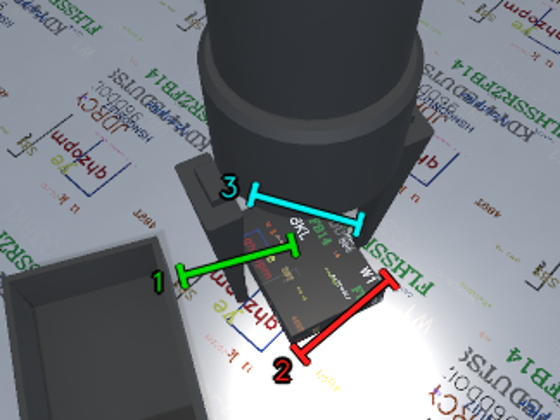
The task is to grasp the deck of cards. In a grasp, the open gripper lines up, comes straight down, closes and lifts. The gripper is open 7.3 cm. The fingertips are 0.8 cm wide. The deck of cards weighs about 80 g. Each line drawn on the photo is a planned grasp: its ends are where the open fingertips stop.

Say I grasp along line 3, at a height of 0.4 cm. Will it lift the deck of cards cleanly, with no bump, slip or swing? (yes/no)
no
